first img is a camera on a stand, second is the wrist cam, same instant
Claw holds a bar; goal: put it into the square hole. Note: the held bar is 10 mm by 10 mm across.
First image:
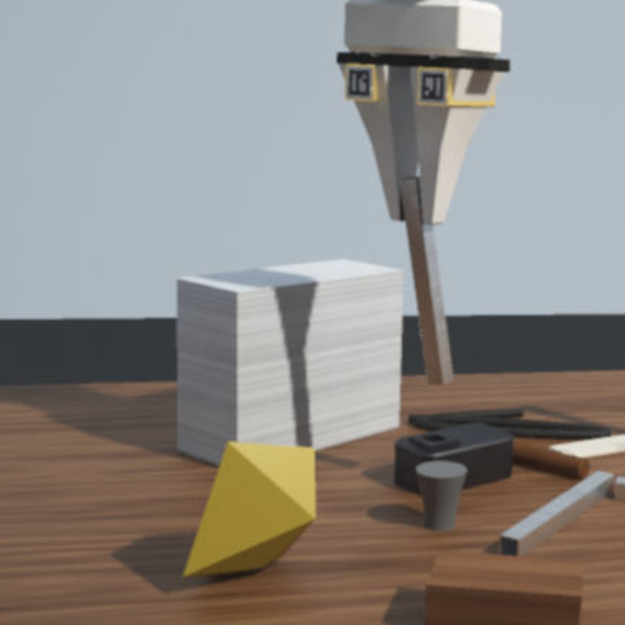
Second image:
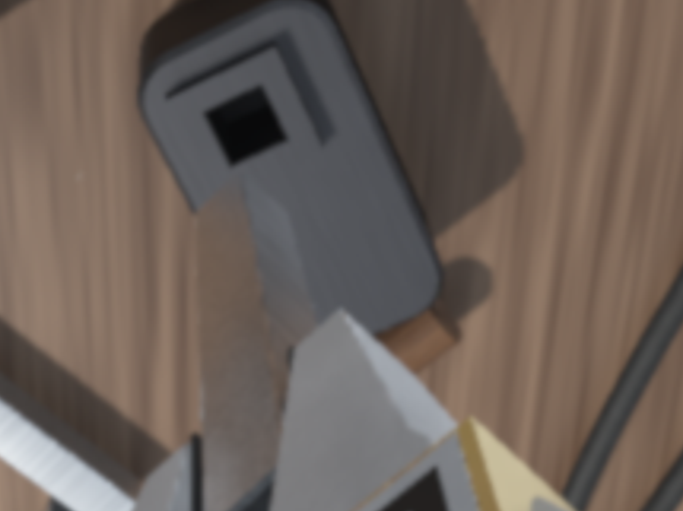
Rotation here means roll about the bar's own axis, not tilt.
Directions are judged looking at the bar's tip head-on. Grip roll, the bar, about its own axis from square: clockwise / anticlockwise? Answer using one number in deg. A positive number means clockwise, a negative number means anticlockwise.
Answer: 0
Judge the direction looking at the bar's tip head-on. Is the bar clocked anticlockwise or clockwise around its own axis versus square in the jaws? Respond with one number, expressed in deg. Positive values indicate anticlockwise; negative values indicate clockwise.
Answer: 0
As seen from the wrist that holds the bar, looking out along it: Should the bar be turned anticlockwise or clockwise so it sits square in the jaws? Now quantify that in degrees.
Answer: 0°
